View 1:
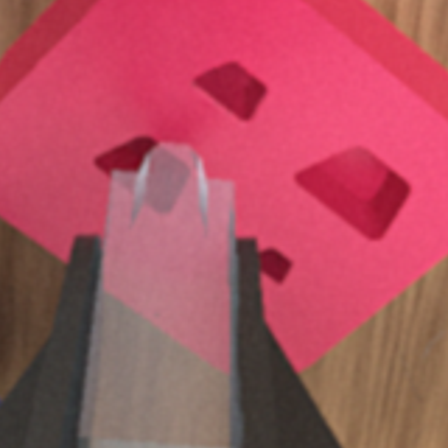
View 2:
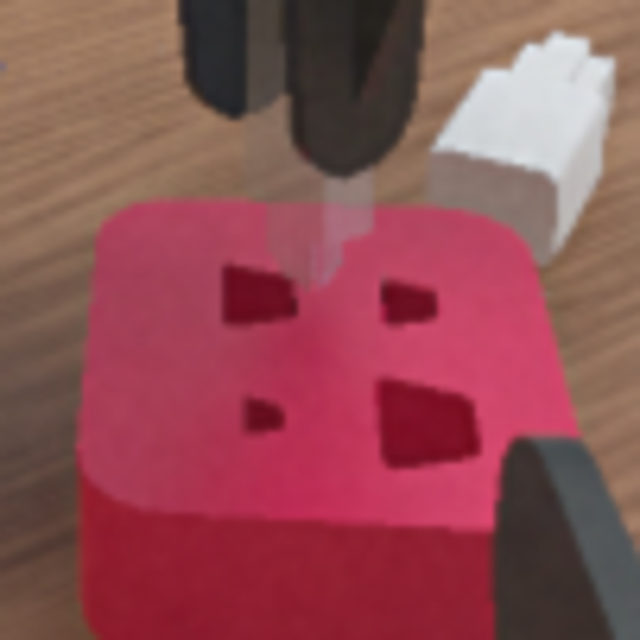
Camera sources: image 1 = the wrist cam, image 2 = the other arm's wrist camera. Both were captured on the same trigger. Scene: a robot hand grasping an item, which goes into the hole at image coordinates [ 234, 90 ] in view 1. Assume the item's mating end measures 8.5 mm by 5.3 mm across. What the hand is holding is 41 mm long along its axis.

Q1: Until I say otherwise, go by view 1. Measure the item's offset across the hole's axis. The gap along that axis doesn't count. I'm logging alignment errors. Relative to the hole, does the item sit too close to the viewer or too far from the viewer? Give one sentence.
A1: It sits too far from the viewer.
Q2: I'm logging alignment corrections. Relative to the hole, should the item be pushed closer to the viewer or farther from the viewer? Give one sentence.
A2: It should be pushed closer to the viewer.
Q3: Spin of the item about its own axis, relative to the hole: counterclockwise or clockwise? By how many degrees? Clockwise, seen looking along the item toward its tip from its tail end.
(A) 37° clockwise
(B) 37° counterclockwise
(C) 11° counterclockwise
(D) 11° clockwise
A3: B
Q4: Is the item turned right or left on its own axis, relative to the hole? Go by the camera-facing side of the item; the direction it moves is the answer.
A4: left
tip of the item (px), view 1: (173, 155)
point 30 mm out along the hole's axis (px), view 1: (241, 278)
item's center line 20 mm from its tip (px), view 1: (166, 280)
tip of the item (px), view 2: (307, 277)
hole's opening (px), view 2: (408, 301)
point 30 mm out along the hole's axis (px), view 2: (413, 38)
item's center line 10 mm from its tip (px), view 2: (308, 191)
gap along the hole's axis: 2.3 mm
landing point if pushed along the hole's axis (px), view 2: (307, 296)
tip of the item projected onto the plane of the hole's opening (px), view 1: (174, 143)
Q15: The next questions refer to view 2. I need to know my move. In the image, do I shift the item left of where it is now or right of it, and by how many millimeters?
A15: Right of it, 10.4 mm
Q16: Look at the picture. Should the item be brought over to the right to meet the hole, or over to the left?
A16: right
